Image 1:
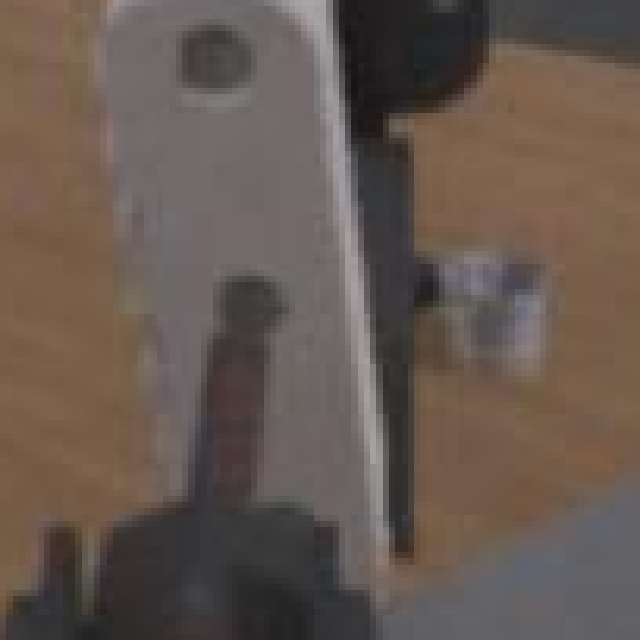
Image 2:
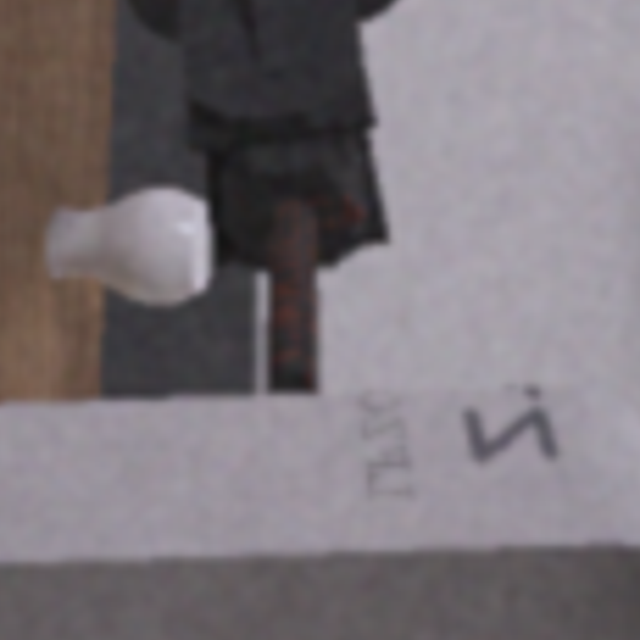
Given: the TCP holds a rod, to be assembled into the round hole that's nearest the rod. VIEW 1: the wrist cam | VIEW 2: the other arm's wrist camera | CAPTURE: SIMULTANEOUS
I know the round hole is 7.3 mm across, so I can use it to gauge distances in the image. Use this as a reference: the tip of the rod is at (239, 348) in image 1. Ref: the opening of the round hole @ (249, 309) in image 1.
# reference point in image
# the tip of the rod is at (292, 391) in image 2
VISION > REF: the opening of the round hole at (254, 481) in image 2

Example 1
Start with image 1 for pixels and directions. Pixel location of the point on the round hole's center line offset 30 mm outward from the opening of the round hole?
(220, 566)
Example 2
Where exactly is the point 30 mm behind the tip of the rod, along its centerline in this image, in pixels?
(203, 630)
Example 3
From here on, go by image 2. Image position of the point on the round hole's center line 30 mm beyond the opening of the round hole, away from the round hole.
(252, 258)
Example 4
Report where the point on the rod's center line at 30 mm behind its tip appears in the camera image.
(292, 198)
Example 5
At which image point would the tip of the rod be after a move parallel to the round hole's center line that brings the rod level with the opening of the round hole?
(296, 478)
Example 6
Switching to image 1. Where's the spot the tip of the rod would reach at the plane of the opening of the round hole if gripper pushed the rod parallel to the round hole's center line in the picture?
(247, 276)
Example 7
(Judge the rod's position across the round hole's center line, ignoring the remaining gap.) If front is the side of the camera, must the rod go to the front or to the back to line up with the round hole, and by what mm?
To the back, 3.7 mm.
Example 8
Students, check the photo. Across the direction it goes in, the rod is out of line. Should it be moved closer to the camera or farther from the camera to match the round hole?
Farther
